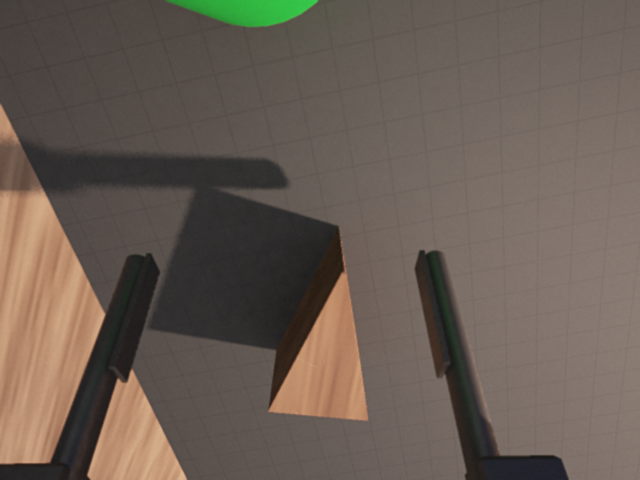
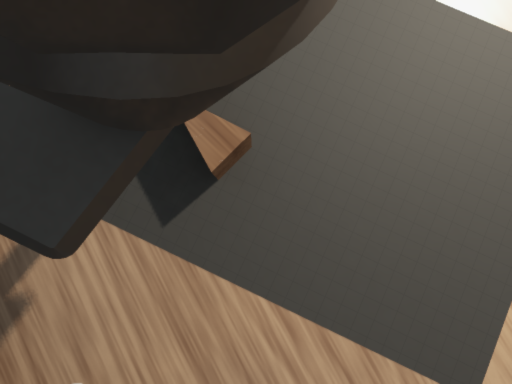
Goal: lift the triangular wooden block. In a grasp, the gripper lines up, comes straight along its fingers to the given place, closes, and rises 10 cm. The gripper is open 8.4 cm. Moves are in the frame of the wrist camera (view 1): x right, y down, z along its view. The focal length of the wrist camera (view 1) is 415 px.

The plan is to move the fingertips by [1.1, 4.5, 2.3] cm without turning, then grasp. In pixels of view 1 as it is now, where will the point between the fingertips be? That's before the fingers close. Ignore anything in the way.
[320, 376]

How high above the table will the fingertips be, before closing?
3.4 cm

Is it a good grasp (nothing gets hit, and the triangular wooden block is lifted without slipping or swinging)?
Yes.

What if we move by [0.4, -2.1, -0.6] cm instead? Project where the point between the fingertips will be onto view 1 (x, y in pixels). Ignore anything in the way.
[296, 192]

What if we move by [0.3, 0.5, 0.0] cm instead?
[296, 276]

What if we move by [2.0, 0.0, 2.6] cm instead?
[344, 257]

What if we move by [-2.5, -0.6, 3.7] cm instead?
[233, 242]

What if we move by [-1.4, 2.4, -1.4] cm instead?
[235, 346]

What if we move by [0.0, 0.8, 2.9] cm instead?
[292, 277]
